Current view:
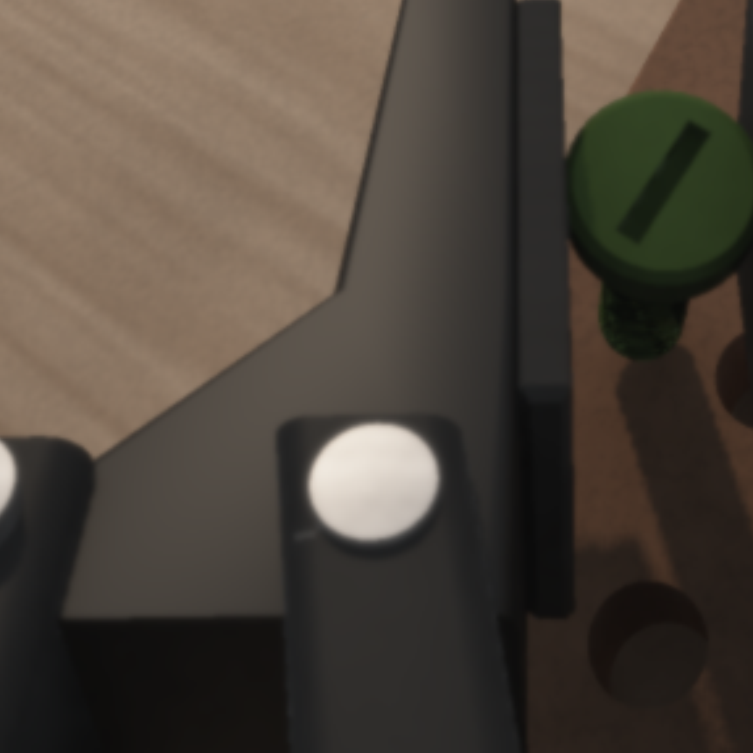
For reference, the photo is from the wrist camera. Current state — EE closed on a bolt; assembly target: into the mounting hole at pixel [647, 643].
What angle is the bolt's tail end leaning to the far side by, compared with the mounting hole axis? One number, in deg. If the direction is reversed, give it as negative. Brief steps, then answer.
Tip at (640, 319)
20 mm back along its center line: (660, 203)
If it were straight, that would be at (579, 141)
The difference has a component of 80.8 px to the near side
At about 18.0 px/mm, that's 80.8 / 18.0 = 4.5 mm
Its tail end leans asin(4.5 / 20) = 13° that way, so its tip points to the far side
Answer: -13
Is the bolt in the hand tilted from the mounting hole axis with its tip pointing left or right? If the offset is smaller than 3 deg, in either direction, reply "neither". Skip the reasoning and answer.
Left
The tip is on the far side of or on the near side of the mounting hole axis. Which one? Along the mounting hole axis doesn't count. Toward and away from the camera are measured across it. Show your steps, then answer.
Tip at (640, 319), mounting hole at (647, 643)
Gap along the axis ≈ 1.9 mm
Pushed straight in, it lands at (645, 334)
Its miss has a component of 284.1 px to the far side
Scale that way ≈ 17.8 px/mm
Offset = 284.1 / 17.8 = 16.0 mm
Answer: Far side
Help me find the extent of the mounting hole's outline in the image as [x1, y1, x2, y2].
[587, 580, 708, 708]
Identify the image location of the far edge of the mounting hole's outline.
(625, 585)
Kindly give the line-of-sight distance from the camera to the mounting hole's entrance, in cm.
10.2 cm
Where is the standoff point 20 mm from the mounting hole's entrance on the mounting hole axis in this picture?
(579, 505)
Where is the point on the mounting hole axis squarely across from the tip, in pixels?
(641, 632)
